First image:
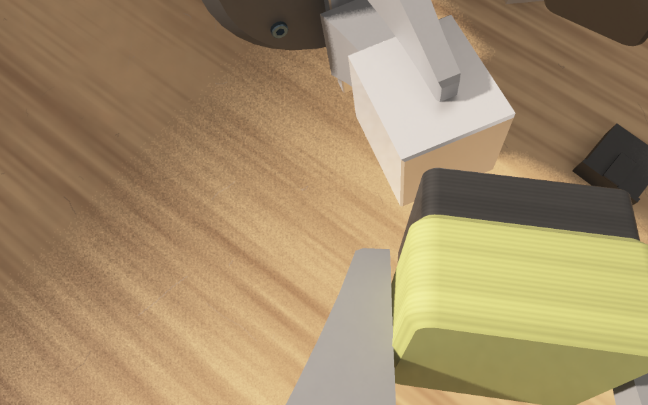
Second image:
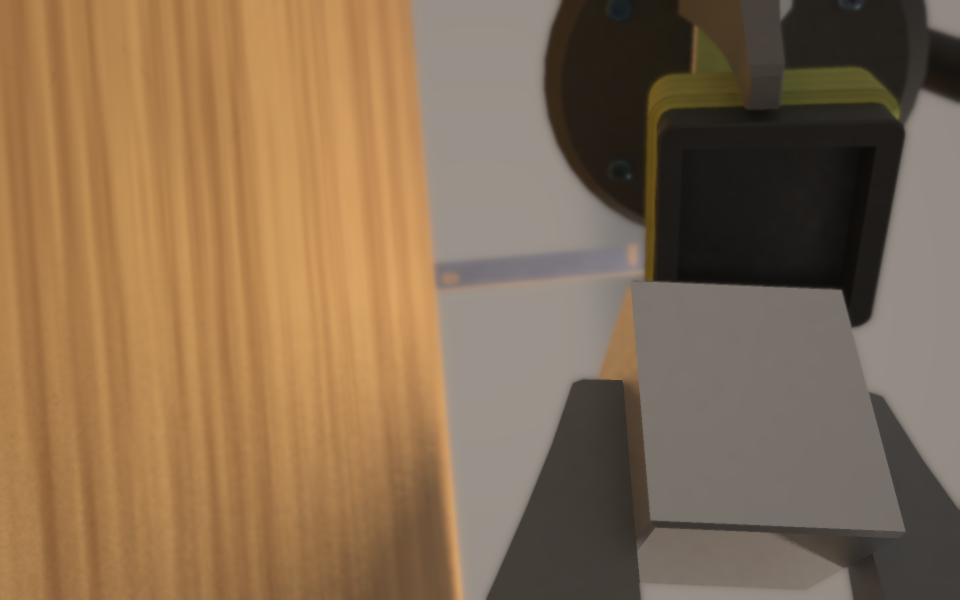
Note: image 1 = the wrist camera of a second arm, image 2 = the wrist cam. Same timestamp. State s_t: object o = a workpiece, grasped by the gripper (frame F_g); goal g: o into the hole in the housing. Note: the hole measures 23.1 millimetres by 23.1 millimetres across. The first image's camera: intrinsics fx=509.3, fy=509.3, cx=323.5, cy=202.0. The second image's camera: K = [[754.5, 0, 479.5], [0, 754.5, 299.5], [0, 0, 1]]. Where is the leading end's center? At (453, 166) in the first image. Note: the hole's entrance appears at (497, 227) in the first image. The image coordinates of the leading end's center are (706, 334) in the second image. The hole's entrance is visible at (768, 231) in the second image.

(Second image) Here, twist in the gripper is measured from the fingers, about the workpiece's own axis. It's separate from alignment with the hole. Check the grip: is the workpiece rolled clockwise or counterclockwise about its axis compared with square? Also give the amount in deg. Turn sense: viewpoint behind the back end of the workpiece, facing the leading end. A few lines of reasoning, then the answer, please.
Across its leading end, its midline runs from (616, 330) to (796, 338)
Square in the fingers, that would run from (616, 330) to (796, 338)
So it's rolled about 0°
=> 0°
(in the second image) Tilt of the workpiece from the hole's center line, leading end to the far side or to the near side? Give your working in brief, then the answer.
If it were straight, the workpiece would be seen about 31° from end-on
It's seen about 61° from end-on
Its back end leans 61 - 31 = 30° to the far side, so its leading end points to the near side
=> Near side
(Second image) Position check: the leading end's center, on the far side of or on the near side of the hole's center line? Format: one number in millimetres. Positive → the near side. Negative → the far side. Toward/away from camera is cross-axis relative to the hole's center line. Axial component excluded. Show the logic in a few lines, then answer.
The second image: leading end at (706, 334), hole at (768, 231)
The first image: leading end at (453, 166), hole at (497, 227)
Let g be the gap along the axis, d the offset away from the second image's camera, and s the offset to the right in the second image
s ≈ -9.5 mm
In the second image it looks 9.7 mm out along the axis: 0.42 g + 0.9 d + 0.09 s = 9.7
In the first image it looks 12.6 mm out along the axis: 0.86 g + 0.26 d + 0.43 s = 12.6
Solving: g = 18.5 mm, d = 3.1 mm
=> -3.1
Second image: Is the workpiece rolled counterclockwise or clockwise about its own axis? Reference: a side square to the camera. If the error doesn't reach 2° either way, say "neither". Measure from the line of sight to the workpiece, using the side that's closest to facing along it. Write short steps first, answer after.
Across its leading end, its midline runs from (616, 330) to (796, 338)
Square to the camera, that would run from (616, 345) to (803, 323)
So it's rolled about 19° clockwise
=> Clockwise
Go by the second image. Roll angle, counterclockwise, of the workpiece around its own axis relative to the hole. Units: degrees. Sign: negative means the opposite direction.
-10
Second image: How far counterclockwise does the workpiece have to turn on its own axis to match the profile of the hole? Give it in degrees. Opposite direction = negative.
10
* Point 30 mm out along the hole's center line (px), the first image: (490, 96)
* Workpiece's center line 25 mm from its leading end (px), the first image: (401, 73)
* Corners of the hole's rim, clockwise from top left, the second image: (682, 149), (876, 146), (849, 309), (675, 304)
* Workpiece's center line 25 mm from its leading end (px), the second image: (737, 548)
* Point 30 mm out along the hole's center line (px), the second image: (803, 352)
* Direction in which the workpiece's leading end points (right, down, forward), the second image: [0.04, -0.84, 0.54]
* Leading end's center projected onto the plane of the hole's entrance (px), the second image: (700, 267)
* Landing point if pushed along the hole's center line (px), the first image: (453, 246)
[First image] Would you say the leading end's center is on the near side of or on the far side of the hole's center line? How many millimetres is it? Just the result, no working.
Far side, 6.8 mm
